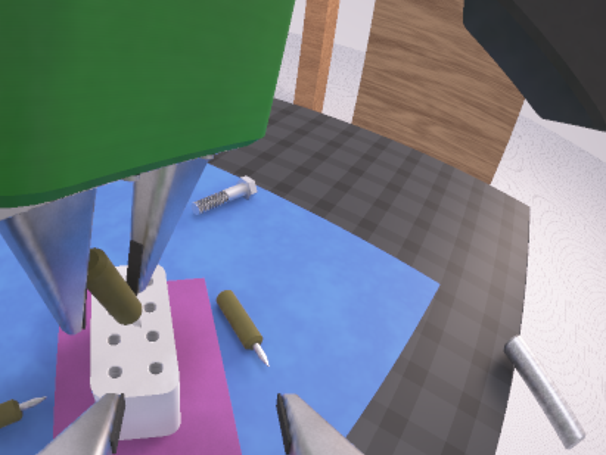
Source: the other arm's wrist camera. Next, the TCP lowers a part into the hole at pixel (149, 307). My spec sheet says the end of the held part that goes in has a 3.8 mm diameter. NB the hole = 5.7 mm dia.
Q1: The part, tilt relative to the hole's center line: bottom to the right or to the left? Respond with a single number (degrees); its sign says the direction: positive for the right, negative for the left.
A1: +14
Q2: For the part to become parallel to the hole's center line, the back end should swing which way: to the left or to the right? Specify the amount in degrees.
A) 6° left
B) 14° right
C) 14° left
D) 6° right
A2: B
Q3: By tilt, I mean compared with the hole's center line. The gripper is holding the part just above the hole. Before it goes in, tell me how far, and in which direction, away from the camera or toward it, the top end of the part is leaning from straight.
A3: 16 degrees, toward the camera
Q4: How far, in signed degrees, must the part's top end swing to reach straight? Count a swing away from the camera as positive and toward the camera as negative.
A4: +16°
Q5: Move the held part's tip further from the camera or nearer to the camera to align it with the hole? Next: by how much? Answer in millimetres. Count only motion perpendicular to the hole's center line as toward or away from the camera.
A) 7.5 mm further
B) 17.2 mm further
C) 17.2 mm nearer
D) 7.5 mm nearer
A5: B
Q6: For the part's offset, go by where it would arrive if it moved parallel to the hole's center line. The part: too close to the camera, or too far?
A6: Too close
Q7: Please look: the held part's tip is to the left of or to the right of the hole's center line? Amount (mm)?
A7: Left, 4.5 mm
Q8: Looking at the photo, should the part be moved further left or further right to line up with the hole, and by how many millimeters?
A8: Further right, 4.5 mm
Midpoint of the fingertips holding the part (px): x=106, y=308
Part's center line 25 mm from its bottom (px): x=119, y=301
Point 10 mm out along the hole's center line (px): x=148, y=291
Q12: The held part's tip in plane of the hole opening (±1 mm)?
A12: No
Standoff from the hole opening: 7.9 mm
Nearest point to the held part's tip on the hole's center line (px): x=148, y=294
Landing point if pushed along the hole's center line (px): x=142, y=339
